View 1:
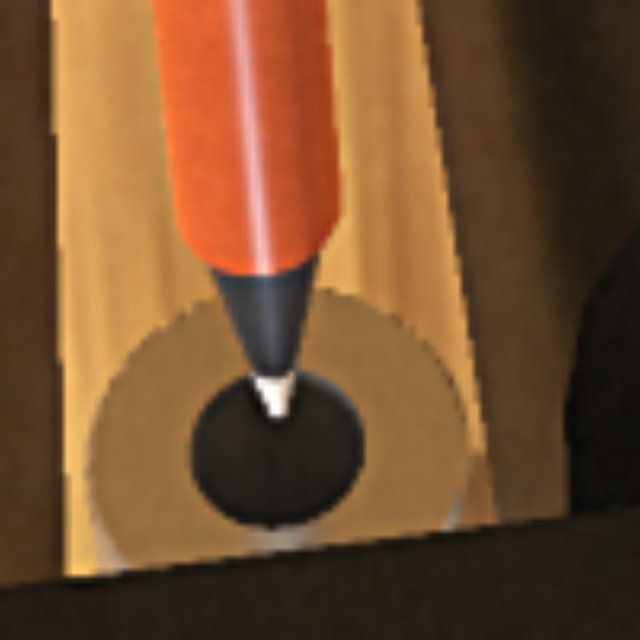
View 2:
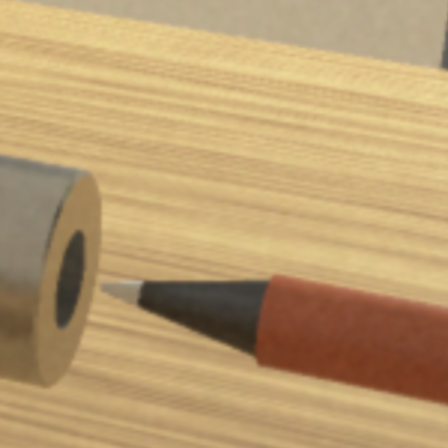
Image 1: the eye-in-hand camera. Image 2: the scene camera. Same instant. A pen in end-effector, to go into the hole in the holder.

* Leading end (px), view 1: (278, 408)
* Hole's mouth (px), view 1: (277, 446)
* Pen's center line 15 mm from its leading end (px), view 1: (261, 231)
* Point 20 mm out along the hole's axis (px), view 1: (256, 210)
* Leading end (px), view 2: (100, 286)
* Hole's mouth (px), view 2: (70, 279)
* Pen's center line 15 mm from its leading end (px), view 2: (245, 315)
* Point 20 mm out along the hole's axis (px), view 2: (262, 318)
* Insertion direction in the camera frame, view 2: [-0.91, -0.15, 0.40]
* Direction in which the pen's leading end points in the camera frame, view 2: [-0.91, -0.15, 0.39]
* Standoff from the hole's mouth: 3.3 mm
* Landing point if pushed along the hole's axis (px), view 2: (69, 280)
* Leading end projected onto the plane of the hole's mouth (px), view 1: (281, 446)
